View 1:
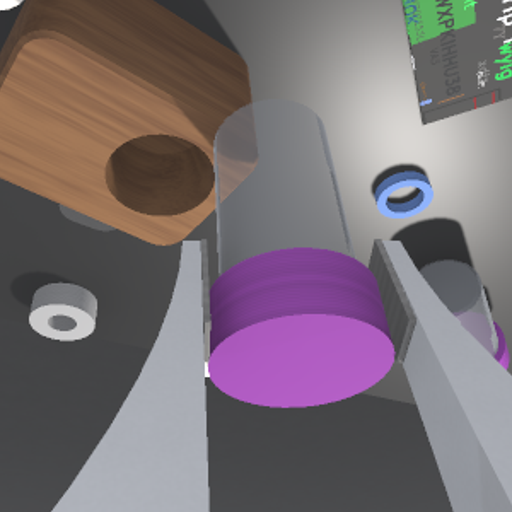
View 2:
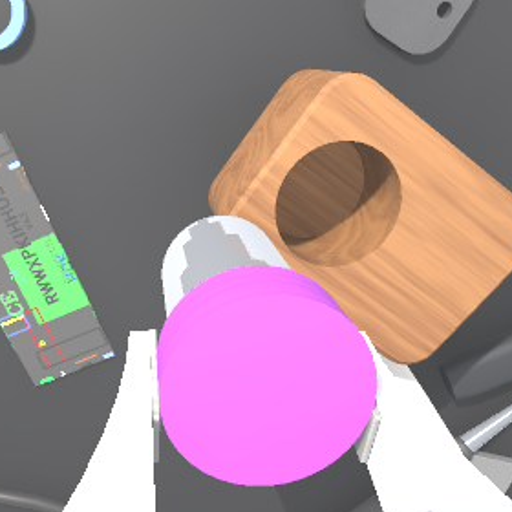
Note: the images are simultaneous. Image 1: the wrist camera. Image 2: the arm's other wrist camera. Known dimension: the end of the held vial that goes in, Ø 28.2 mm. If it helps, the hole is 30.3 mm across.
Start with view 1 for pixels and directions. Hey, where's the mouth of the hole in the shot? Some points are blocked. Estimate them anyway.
(160, 178)

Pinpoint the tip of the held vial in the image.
(269, 143)

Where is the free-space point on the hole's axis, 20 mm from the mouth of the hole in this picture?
(157, 231)

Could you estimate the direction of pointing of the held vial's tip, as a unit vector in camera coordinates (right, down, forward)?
[0.00, -0.77, 0.64]

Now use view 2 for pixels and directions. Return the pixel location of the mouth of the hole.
(338, 206)

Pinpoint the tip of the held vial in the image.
(219, 271)

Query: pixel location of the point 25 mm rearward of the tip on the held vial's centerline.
(233, 308)

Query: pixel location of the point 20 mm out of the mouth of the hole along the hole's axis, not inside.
(365, 226)

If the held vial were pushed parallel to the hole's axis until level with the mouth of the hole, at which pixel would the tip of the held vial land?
(217, 267)

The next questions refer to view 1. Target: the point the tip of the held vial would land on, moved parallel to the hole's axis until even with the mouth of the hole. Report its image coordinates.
(268, 134)

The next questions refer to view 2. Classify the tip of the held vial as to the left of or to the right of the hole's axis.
left

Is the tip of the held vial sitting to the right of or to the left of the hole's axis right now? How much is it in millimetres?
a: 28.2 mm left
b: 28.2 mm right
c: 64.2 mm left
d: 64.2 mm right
a

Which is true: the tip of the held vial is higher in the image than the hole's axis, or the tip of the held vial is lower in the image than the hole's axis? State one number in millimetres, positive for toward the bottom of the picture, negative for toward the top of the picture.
+15.2

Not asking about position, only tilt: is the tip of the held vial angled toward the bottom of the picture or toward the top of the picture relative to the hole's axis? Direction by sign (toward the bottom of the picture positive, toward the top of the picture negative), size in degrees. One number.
0.0
